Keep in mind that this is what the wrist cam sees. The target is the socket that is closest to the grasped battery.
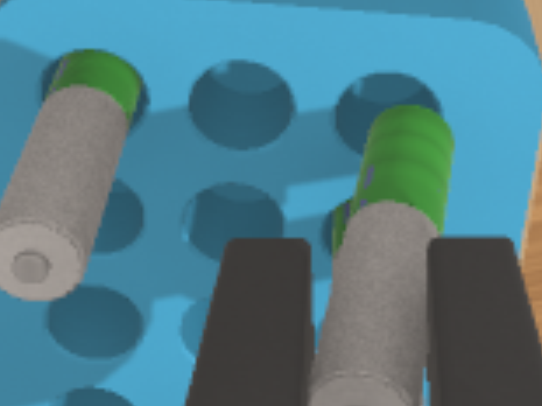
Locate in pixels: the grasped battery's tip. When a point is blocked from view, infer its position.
[411, 139]

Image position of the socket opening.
[386, 119]

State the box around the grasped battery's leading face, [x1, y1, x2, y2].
[370, 104, 452, 173]

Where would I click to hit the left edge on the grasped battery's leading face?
[370, 137]

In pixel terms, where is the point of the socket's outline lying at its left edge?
[334, 122]

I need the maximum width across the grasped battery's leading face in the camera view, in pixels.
83

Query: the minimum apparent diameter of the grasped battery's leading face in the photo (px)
68

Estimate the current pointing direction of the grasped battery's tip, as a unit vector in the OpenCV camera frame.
[0.15, -0.41, 0.90]

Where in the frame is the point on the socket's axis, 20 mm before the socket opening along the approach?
[390, 223]

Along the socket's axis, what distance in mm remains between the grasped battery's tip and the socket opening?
2 mm

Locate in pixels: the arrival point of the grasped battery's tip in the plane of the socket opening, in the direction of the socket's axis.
[411, 129]

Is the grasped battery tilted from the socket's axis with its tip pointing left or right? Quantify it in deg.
8 degrees right

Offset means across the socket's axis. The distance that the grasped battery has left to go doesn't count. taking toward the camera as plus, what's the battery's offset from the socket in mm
-2 mm

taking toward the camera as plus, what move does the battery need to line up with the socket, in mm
+2 mm

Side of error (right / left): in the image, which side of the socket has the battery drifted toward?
Right

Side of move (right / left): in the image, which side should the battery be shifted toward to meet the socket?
Left
